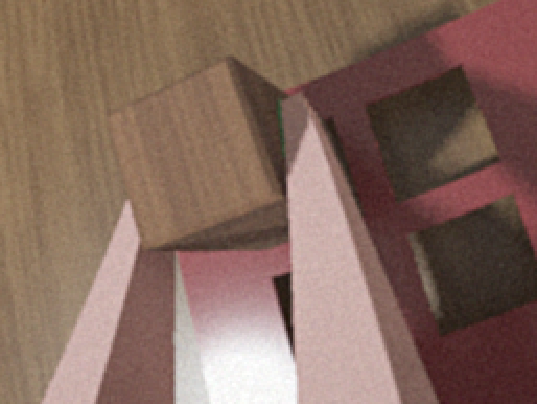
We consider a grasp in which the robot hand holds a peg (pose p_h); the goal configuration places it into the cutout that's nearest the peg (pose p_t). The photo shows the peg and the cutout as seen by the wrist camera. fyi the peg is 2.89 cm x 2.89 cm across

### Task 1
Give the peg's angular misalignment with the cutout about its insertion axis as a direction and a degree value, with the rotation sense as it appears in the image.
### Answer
anticlockwise 5 deg
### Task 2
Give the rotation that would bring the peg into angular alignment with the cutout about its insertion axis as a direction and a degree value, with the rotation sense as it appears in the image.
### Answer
clockwise 5 deg
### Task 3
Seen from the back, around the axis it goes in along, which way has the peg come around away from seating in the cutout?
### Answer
Counterclockwise
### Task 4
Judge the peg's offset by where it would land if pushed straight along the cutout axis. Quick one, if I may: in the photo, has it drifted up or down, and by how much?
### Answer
Down, 0.9 mm
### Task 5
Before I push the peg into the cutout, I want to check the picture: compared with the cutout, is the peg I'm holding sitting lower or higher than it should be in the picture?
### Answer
lower
